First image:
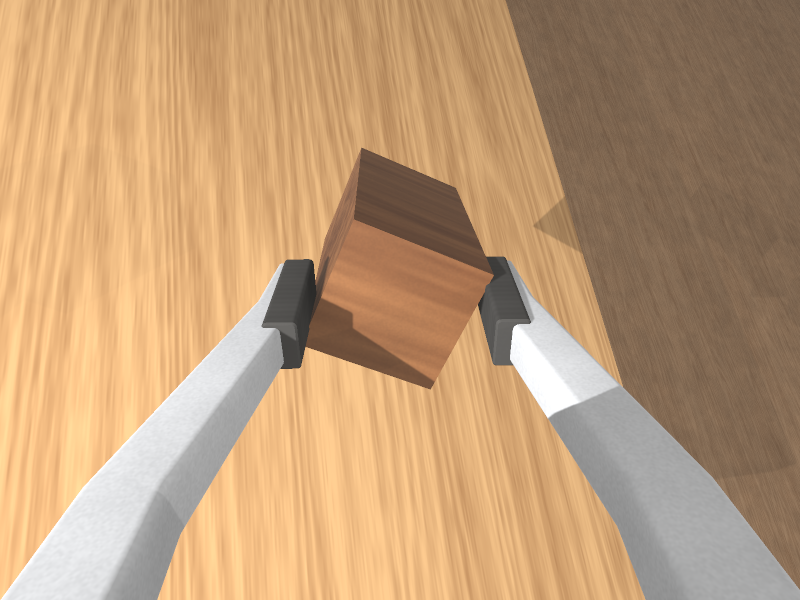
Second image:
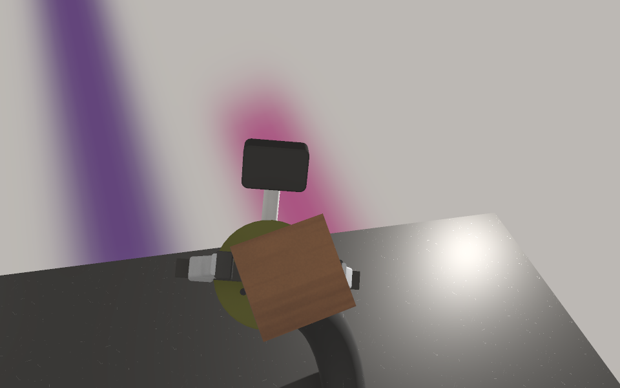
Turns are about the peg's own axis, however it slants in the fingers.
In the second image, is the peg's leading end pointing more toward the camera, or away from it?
toward
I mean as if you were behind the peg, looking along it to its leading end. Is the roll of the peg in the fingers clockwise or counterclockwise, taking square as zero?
clockwise
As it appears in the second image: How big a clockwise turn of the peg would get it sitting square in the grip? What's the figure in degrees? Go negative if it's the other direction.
24
